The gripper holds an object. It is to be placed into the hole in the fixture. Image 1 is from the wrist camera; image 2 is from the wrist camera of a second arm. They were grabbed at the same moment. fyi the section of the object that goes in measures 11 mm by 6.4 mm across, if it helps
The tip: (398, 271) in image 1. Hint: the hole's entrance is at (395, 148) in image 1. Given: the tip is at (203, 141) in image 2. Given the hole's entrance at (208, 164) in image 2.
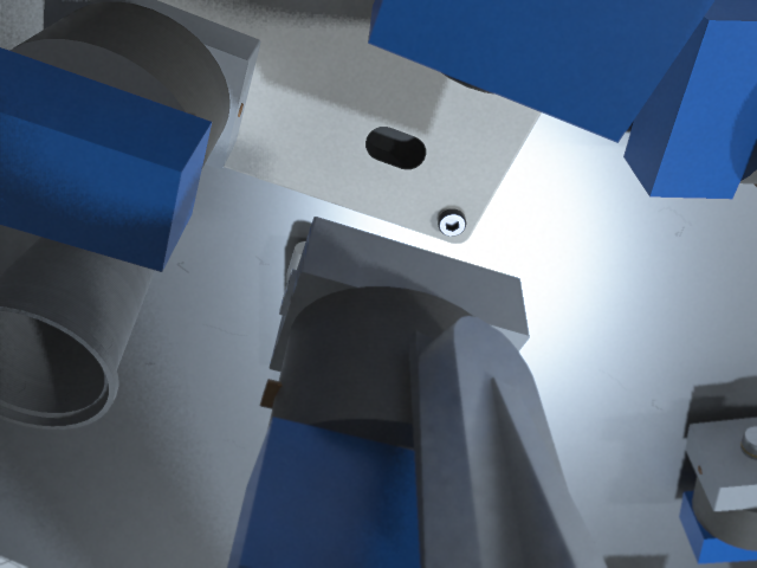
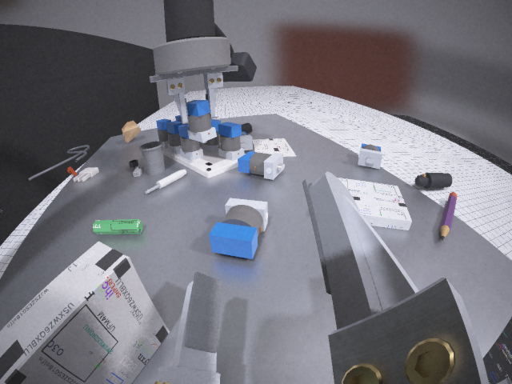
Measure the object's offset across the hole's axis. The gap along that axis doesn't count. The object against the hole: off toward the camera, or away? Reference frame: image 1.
away
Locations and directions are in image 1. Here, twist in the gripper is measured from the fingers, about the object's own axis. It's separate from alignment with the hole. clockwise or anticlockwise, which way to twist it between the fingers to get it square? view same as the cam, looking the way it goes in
clockwise
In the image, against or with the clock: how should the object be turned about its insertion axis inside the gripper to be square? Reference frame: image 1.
with the clock
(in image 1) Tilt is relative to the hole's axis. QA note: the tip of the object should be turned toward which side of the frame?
Left
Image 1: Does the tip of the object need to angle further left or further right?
Further left
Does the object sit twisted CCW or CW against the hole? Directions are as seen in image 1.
It sits twisted 2° CCW.
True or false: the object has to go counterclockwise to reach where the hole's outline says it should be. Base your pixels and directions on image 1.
False.
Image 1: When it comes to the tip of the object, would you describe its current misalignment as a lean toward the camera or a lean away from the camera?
Toward
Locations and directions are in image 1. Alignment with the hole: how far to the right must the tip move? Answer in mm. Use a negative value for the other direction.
-0.4
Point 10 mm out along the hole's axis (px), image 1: (395, 174)
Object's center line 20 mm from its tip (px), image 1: (391, 378)
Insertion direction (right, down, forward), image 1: [0.02, -0.62, 0.79]
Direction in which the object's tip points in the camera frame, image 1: [0.06, -0.69, 0.72]
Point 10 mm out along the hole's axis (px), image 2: (207, 156)
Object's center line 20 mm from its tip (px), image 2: (200, 125)
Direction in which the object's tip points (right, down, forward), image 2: [0.12, 0.83, 0.55]
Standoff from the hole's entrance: 30.1 mm
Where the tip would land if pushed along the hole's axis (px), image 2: (206, 165)
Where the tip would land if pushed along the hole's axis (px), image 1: (397, 176)
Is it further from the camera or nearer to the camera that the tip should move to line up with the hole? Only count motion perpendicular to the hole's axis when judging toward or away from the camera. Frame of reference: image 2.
Further
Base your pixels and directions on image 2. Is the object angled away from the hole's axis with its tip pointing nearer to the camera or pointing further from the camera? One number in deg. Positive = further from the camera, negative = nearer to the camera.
3
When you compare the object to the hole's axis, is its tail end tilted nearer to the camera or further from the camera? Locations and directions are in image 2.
Nearer
